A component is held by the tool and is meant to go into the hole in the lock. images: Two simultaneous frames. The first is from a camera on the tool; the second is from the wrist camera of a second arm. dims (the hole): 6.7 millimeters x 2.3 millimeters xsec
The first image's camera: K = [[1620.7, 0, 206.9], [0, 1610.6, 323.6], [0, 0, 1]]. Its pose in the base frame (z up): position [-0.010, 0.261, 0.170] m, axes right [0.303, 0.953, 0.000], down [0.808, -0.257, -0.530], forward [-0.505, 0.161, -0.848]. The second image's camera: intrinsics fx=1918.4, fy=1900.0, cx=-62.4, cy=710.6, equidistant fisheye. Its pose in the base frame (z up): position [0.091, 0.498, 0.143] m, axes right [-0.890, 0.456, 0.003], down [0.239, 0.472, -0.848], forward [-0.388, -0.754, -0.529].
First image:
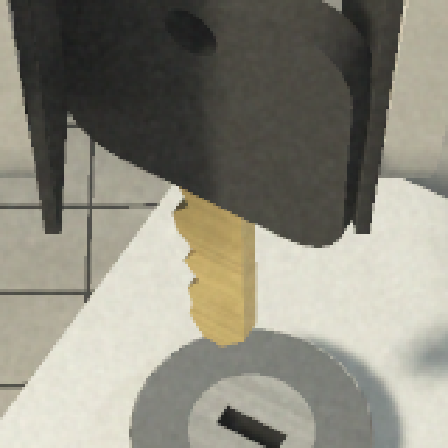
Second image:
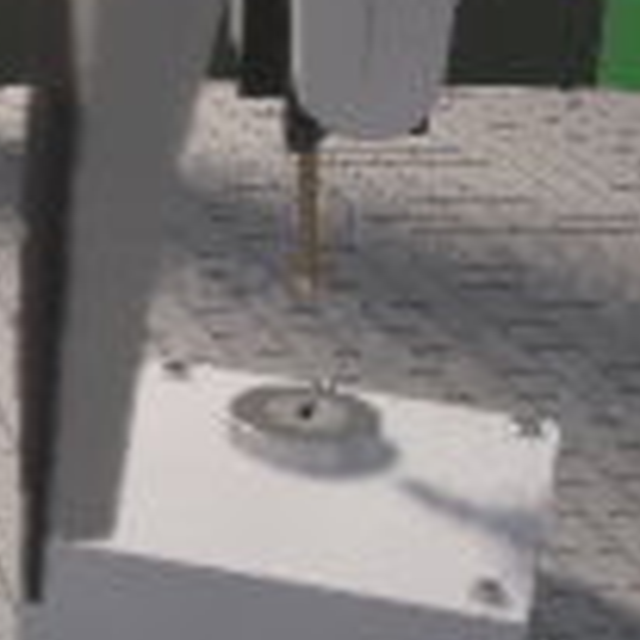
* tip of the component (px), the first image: x=218, y=333
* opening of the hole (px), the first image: x=251, y=429
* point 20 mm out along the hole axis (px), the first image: x=256, y=320
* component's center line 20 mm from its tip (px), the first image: x=212, y=206
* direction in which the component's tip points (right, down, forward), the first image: [0.03, 0.49, 0.87]
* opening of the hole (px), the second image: x=306, y=411
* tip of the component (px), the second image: x=306, y=290
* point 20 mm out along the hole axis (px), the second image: x=317, y=288
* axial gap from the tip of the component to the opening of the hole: 19 mm
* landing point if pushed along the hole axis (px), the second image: x=296, y=403
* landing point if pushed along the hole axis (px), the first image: x=217, y=432
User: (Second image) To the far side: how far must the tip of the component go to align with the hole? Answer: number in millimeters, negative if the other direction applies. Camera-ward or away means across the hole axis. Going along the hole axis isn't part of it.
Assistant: -3
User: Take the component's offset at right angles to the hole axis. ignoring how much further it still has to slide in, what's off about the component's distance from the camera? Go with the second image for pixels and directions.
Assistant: it's too far
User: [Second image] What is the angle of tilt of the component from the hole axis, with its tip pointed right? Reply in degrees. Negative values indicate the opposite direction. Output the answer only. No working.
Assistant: 2.8
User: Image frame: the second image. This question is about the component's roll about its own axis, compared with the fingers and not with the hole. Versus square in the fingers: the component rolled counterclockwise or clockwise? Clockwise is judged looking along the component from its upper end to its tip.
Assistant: clockwise
